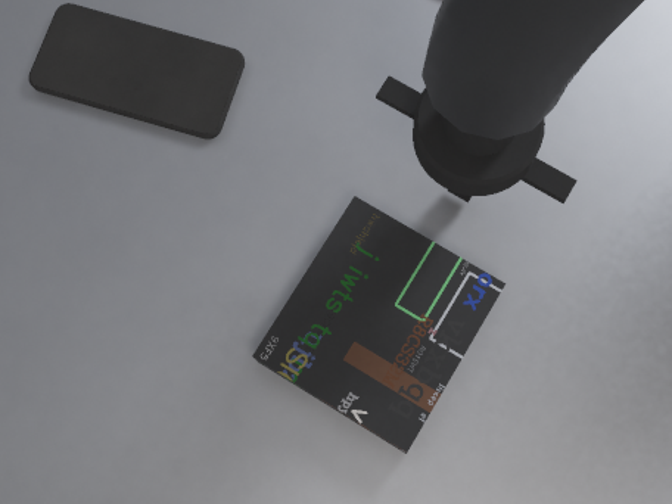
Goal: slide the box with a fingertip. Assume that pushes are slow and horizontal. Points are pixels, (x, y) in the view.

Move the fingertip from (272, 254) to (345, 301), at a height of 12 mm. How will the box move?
It slides along with almost no turn.
